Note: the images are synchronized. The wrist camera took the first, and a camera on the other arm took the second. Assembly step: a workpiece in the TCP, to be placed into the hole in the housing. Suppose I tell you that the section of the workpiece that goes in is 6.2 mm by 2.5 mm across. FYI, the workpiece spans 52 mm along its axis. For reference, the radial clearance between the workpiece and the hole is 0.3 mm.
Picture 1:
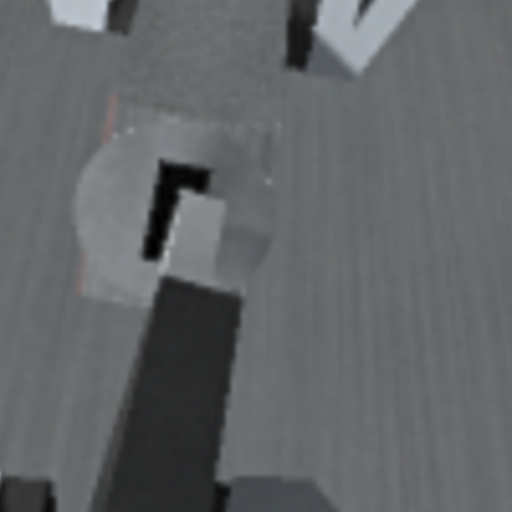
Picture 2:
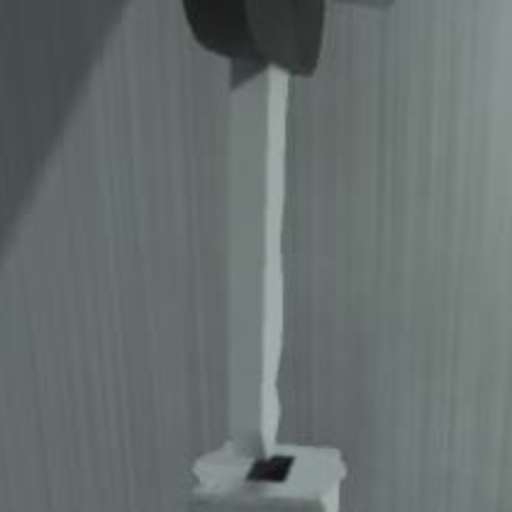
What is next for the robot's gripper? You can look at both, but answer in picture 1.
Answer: Turn the workpiece 5 degrees counterclockwise, as seen from its back end. Shift the workpiece 1 mm left. Then slide it straight in.
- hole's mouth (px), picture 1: (175, 214)
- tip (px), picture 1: (195, 220)
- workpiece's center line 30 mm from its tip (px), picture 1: (132, 506)
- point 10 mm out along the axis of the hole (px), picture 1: (161, 292)
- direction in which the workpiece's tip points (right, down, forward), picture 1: [-0.01, -0.42, 0.91]
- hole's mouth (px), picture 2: (271, 468)
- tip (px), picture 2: (254, 454)
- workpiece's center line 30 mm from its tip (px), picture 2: (262, 9)
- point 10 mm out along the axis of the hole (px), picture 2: (270, 342)
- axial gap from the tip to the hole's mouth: 1 mm
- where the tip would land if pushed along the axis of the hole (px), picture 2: (255, 469)
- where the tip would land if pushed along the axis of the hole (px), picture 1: (197, 211)
